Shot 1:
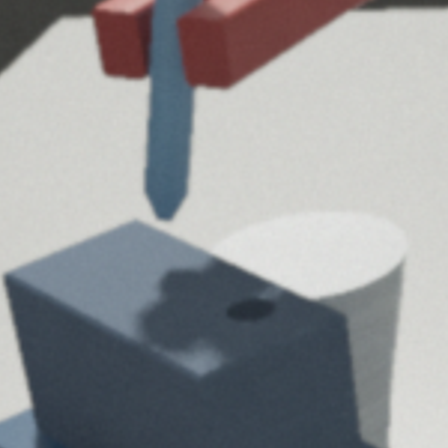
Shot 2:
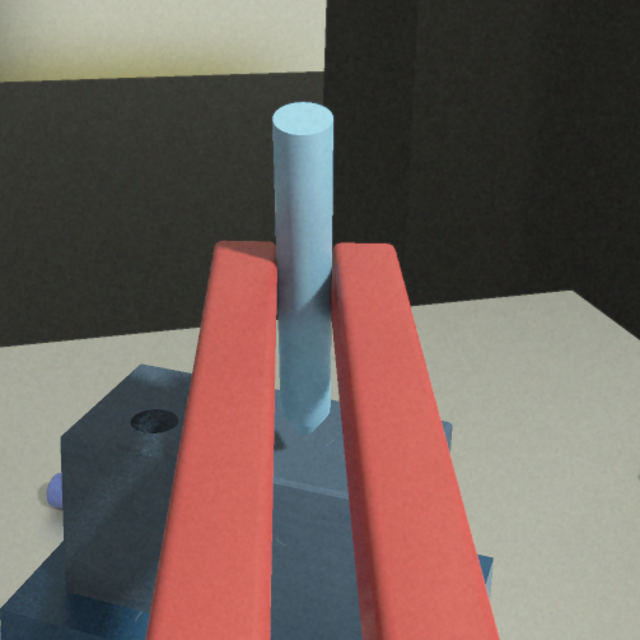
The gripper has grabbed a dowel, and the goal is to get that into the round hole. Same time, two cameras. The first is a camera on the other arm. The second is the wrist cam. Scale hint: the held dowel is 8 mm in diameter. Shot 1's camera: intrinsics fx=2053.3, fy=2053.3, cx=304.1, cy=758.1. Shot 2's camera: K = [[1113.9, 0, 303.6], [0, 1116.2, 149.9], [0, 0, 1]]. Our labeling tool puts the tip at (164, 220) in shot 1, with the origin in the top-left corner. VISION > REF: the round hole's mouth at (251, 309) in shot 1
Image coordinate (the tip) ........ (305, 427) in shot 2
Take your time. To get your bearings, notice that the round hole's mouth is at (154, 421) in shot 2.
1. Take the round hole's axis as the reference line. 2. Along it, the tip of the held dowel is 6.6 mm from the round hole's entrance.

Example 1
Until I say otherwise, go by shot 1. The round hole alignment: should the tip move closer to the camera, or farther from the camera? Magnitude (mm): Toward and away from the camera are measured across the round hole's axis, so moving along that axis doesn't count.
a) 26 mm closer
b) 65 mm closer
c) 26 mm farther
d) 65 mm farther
a
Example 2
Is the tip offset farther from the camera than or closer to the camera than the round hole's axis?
farther
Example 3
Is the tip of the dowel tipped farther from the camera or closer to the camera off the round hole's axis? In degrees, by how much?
14° closer
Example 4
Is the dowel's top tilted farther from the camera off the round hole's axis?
yes
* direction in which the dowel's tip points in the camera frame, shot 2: [0.01, 0.82, 0.57]
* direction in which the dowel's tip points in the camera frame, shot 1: [-0.09, 0.92, 0.39]
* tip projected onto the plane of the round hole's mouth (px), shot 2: (304, 463)
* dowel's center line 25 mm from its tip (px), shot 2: (304, 312)
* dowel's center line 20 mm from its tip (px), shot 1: (172, 99)
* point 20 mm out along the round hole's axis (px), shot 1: (234, 193)
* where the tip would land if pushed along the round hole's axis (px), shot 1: (170, 256)
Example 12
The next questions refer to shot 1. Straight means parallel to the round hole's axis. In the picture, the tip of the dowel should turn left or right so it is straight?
right
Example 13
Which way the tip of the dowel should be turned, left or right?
It should be turned to the right.
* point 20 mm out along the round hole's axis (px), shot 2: (153, 314)
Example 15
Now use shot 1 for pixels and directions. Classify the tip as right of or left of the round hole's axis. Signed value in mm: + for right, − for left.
-12
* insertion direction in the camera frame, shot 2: [-0.03, 0.96, 0.27]
